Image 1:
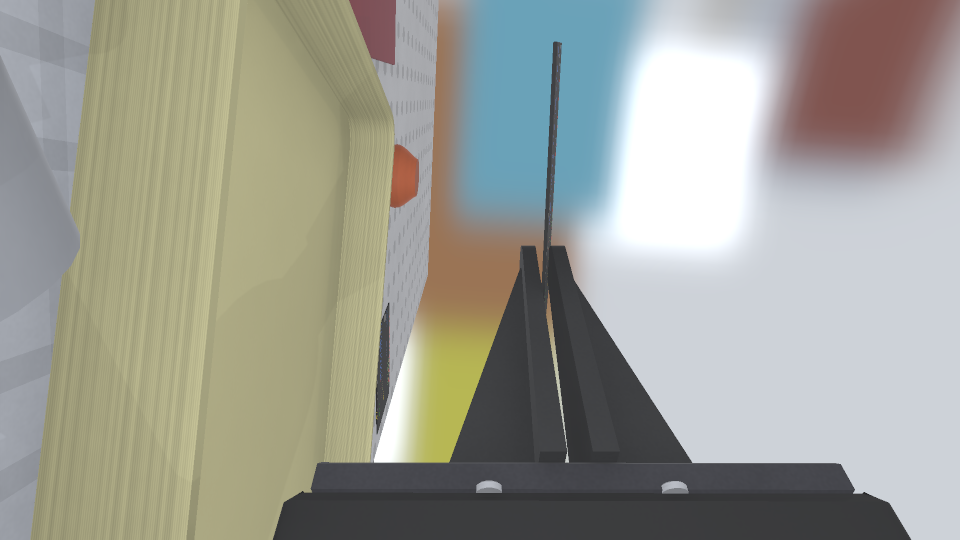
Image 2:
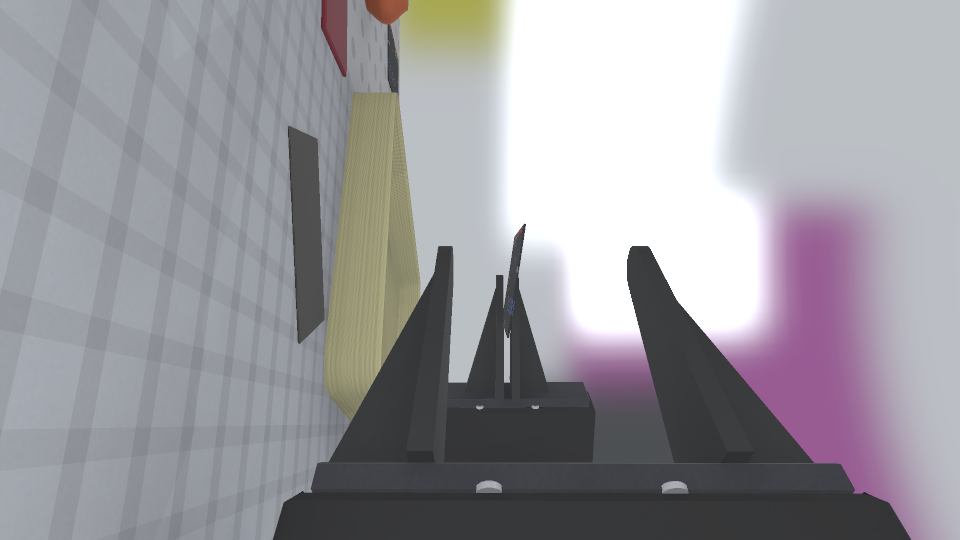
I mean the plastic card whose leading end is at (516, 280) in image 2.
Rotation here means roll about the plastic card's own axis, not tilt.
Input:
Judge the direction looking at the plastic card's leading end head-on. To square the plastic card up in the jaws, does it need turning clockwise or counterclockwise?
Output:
Counterclockwise
